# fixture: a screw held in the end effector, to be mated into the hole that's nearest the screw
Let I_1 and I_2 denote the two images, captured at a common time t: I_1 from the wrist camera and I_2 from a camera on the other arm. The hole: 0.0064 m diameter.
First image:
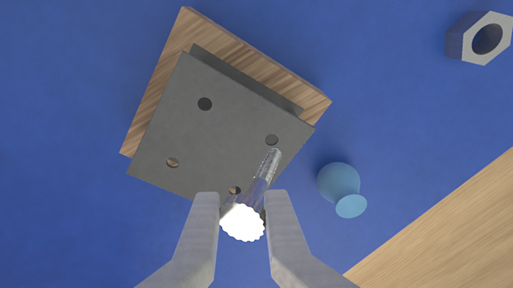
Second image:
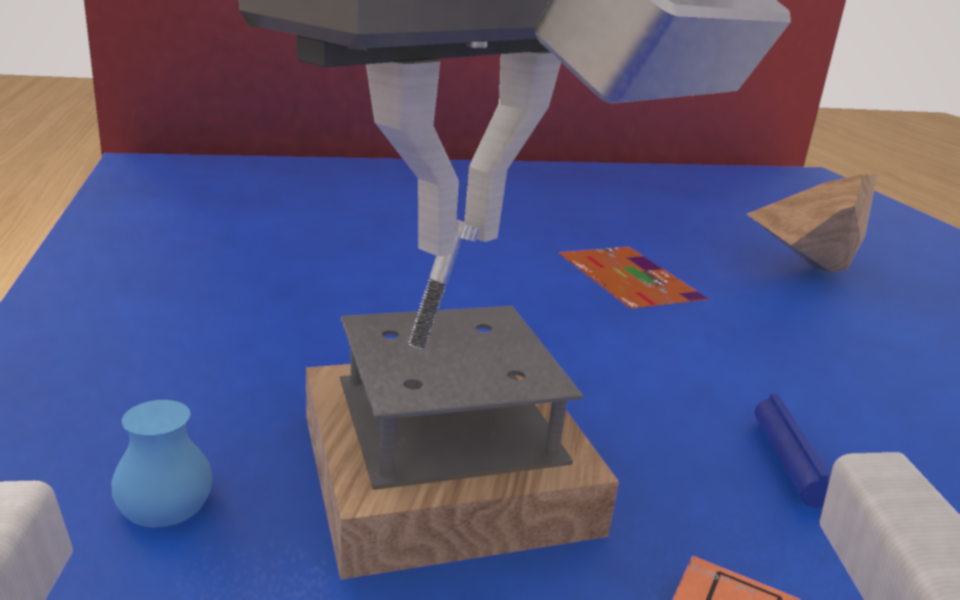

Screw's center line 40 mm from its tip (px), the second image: (456, 224)
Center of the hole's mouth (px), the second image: (413, 384)
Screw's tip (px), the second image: (416, 346)
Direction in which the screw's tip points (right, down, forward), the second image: [-0.32, 0.94, 0.14]
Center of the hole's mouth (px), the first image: (271, 140)

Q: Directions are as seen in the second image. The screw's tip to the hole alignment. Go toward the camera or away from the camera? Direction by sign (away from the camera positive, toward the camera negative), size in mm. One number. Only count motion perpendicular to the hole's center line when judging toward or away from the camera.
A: 0.5

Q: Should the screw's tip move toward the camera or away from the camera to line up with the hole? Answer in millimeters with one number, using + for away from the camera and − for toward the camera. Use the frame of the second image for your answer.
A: 0.5
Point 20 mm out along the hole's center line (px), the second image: (416, 328)

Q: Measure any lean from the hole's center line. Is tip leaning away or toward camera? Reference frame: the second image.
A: toward

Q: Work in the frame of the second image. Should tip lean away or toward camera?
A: away
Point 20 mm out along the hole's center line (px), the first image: (276, 162)
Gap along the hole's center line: 14.0 mm
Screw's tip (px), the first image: (275, 154)
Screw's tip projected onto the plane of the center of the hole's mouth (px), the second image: (414, 385)
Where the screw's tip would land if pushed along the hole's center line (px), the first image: (271, 138)
